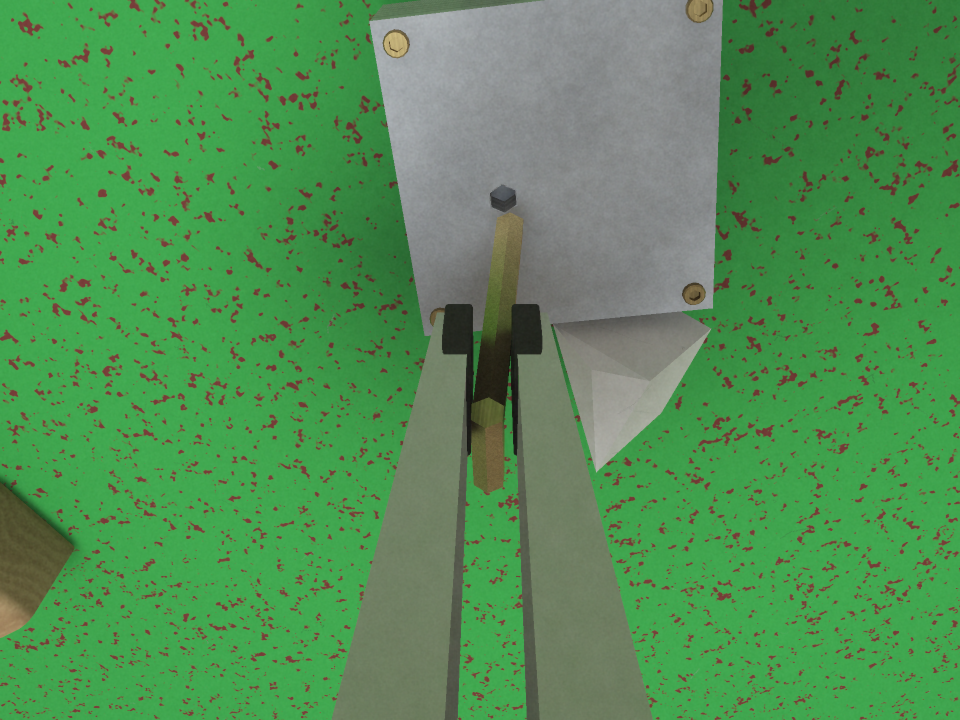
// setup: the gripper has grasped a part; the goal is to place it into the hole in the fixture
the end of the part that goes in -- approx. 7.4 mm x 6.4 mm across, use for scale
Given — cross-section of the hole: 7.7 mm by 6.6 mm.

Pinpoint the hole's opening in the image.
(503, 199)

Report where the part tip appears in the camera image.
(510, 222)

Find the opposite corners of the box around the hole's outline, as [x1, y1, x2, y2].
[490, 185, 516, 212]

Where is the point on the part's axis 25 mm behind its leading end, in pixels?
(501, 296)

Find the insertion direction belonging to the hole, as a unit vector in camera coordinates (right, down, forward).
[0.00, -0.51, 0.86]

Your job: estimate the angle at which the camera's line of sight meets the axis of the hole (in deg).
20°

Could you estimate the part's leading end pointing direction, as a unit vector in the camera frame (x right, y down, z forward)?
[0.09, -0.77, 0.63]

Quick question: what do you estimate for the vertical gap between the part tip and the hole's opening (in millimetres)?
14.9 mm

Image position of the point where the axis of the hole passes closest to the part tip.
(504, 220)

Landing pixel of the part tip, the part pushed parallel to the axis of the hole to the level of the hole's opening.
(509, 201)

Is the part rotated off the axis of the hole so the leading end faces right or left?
Right

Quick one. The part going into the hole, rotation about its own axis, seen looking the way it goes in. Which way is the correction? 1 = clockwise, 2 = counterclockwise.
2

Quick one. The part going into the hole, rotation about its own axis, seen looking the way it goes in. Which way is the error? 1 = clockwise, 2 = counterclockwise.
1

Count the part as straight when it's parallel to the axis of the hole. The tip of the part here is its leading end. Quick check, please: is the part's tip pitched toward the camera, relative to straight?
Yes

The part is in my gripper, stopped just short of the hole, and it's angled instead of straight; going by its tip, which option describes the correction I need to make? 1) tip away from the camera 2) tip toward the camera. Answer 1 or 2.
1

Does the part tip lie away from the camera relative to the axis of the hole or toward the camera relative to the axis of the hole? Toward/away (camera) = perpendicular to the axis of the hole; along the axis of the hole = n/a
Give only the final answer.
Away
